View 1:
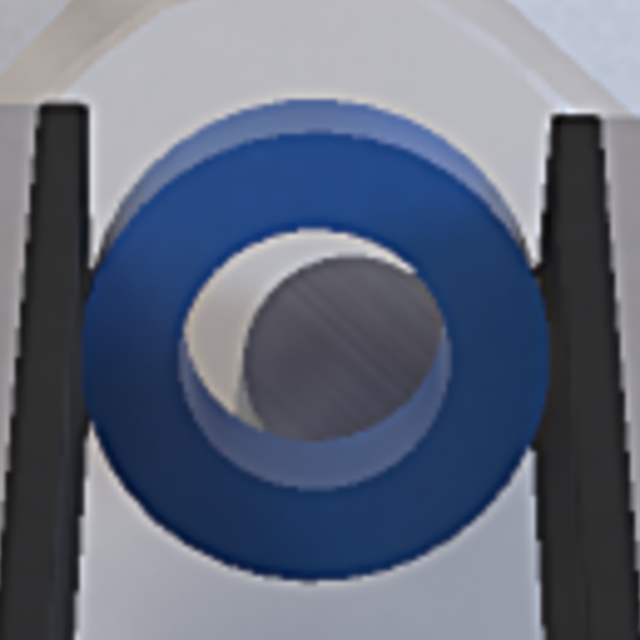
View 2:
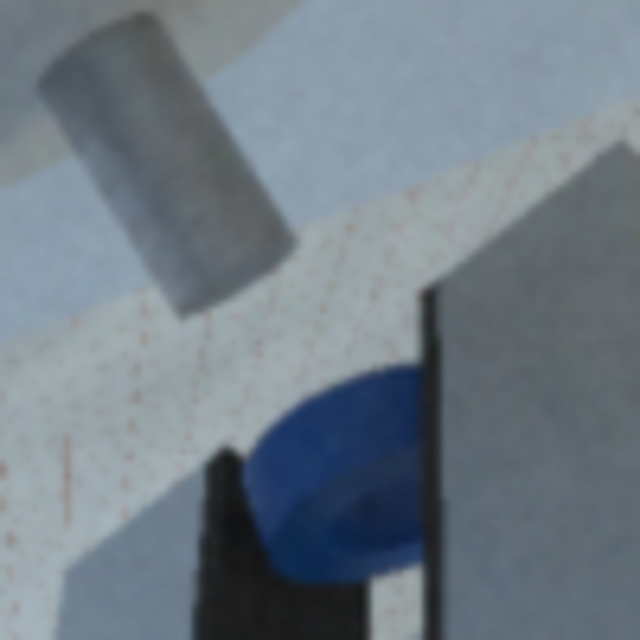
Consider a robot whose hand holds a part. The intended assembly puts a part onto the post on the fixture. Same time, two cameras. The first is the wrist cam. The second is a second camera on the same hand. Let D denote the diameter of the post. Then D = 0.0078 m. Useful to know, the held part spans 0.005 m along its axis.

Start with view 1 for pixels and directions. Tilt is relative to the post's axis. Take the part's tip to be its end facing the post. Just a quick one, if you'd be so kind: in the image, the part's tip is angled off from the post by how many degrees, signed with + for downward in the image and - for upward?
-23°
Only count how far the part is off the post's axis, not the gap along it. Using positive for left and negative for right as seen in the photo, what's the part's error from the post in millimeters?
+1.8 mm
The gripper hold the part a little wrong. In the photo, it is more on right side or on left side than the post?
Left side
